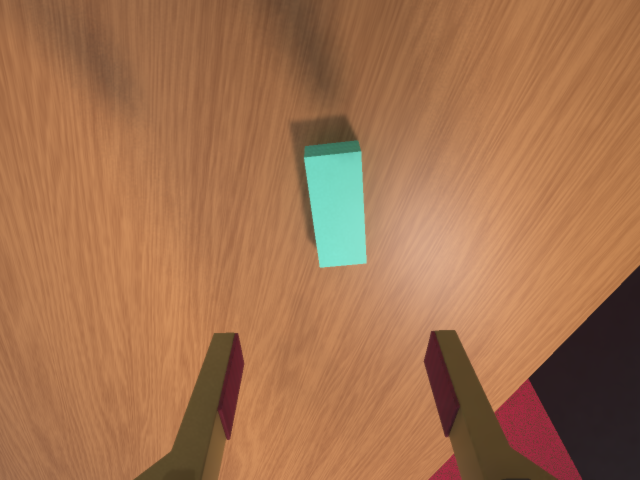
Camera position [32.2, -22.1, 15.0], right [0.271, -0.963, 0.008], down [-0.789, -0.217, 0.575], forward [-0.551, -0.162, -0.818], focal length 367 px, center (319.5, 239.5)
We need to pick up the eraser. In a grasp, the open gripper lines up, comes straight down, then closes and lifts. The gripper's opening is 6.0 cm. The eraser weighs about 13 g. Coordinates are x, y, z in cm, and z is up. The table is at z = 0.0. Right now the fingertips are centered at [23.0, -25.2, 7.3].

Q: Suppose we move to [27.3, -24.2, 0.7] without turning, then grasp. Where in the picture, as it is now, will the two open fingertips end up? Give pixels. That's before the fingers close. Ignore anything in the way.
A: [260, 143] and [409, 141]

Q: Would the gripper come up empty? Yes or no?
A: No
